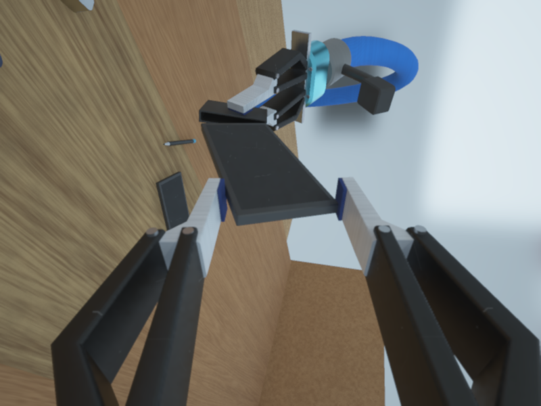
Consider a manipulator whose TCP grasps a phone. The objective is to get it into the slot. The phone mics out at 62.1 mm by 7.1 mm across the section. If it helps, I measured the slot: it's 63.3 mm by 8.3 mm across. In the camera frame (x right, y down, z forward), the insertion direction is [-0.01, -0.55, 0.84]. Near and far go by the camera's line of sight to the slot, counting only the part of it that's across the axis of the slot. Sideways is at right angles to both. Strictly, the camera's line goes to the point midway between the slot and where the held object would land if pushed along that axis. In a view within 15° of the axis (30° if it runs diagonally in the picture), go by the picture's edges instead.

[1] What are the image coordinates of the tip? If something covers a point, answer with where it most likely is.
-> (234, 126)
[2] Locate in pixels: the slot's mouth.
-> (232, 121)
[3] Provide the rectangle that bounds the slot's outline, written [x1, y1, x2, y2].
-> [200, 111, 265, 130]
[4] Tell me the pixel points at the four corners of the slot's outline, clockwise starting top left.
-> (200, 111), (265, 122), (264, 130), (200, 120)
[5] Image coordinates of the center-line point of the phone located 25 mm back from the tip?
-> (241, 136)
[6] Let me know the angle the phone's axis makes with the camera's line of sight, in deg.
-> 24
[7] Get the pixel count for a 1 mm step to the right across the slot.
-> 1.0
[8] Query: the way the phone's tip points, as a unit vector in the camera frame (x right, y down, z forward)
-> [-0.33, -0.57, 0.75]
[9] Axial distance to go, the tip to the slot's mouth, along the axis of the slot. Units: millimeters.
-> Hard to tell at this size: about 0 to 27 mm. A closer look would settle it.
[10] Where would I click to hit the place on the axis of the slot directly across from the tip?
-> (231, 125)
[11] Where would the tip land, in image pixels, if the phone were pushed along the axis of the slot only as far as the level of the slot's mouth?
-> (236, 121)
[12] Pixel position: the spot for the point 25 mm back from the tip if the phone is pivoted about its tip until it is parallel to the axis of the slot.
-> (231, 135)
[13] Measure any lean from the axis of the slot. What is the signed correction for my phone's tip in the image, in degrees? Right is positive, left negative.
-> 19°
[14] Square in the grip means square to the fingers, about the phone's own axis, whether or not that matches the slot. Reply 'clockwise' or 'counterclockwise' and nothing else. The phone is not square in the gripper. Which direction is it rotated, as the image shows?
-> clockwise
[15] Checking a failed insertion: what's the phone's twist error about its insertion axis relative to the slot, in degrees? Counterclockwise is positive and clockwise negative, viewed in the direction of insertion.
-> 3°
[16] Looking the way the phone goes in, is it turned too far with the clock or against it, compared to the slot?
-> Against it
